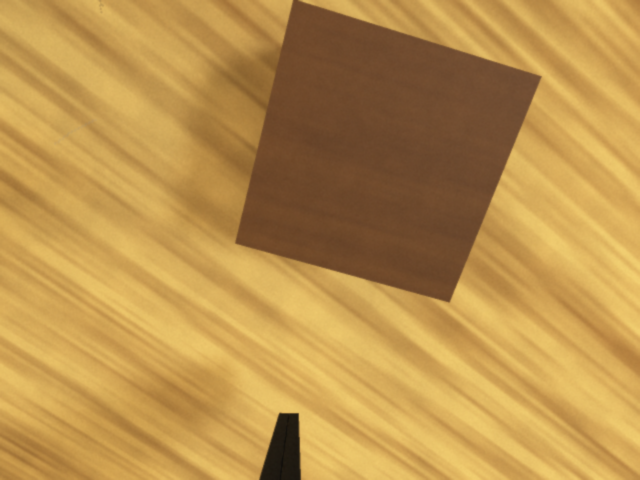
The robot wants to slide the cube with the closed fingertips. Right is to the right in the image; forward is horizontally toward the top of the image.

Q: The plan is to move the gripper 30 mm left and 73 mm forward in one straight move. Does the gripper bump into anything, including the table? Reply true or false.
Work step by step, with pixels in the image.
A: Path of the gripper's tip: (290, 429) to (152, 162)
Height above the table: 39 mm to 39 mm
Nothing is in the way.
Answer: false
